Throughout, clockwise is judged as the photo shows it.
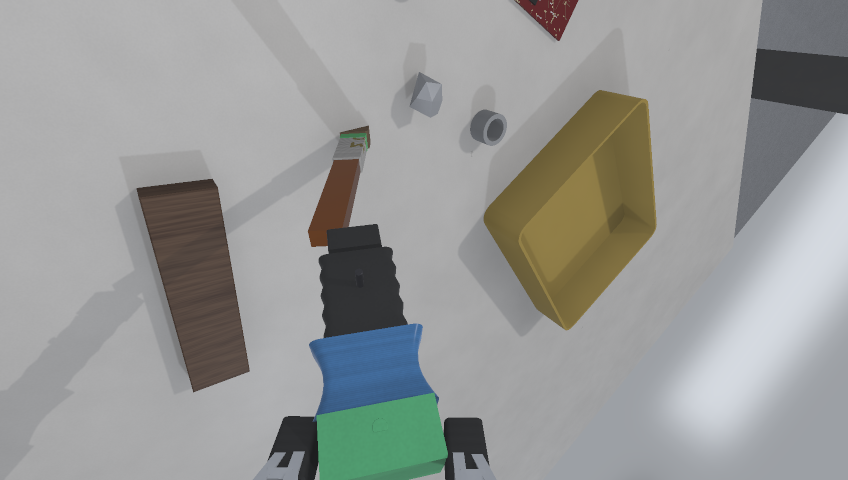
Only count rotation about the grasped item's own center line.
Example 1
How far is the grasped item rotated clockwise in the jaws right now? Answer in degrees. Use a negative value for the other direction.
+2.9
